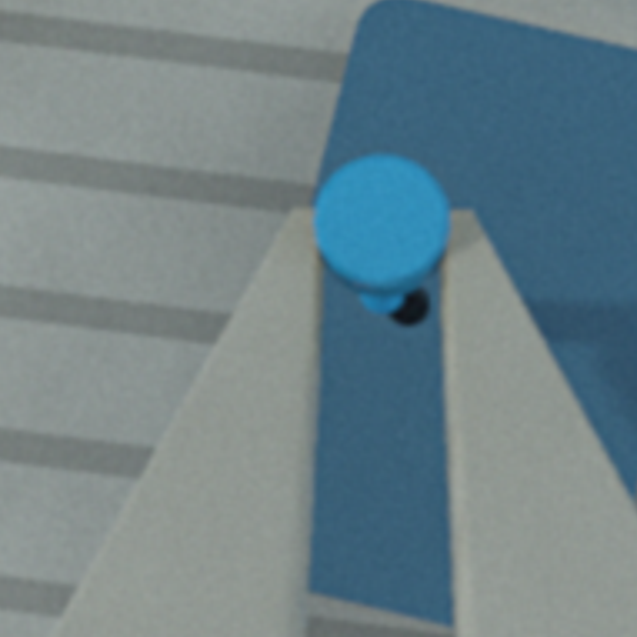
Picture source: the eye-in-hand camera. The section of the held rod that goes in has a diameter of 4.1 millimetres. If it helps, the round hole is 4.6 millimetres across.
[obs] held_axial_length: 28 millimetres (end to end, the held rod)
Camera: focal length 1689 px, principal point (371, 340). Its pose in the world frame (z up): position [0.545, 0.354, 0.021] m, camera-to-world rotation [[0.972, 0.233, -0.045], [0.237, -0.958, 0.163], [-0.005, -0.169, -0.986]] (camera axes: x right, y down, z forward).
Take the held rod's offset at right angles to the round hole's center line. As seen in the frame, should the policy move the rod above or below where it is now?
Above

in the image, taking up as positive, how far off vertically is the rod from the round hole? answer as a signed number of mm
-1.1 mm

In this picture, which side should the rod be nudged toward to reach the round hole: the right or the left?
It should be nudged toward the right.

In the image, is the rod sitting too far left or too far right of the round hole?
Left
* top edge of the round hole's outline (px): (407, 281)
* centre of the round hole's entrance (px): (408, 303)
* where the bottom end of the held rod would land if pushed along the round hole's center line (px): (381, 314)
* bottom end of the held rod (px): (381, 291)

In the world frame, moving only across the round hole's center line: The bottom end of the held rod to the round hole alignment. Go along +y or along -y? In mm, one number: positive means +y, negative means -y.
1.7

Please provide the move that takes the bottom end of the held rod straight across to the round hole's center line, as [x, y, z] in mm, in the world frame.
[2.3, 1.7, 0.0]

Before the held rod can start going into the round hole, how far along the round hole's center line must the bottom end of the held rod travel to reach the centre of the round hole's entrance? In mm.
Can't tell exactly from nearly end-on: probably 8 to 26 mm. A side view would settle it.
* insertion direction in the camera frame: [0.00, 0.17, 0.99]
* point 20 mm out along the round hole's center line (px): (411, 260)
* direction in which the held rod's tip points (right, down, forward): [0.00, 0.17, 0.99]
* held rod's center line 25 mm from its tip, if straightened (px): (382, 228)

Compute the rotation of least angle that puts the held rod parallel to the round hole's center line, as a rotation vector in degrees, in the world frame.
[0, 0, 0]

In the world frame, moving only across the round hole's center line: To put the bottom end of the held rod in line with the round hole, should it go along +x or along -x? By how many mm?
+x, 2.3 mm
